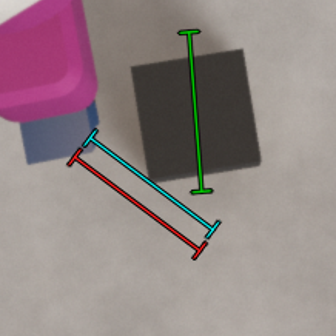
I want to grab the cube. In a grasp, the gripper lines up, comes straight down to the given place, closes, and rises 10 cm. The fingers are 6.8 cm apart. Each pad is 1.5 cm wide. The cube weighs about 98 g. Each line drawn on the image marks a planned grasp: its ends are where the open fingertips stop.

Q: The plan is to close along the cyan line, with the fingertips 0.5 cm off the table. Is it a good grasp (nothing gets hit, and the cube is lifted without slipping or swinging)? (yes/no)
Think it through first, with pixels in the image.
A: Open fingertips: [90, 138] and [212, 229]
Way in: clear.
The fingers overlap it by 4.2 cm from their tips.
They meet a corner or a slope.
That's too steep for friction to hold.
Answer: no
